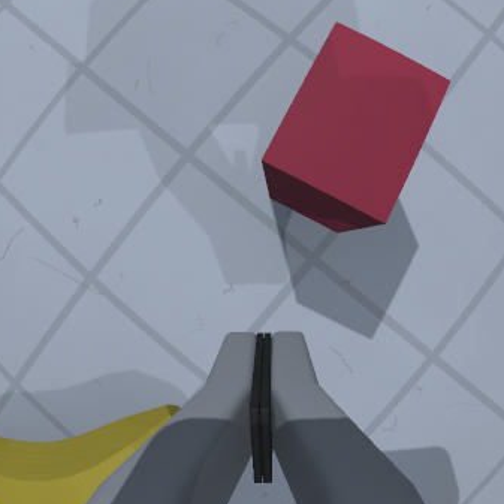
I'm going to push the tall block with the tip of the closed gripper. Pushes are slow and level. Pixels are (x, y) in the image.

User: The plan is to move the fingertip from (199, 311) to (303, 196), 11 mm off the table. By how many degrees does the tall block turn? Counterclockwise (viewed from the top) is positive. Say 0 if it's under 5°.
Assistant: 0
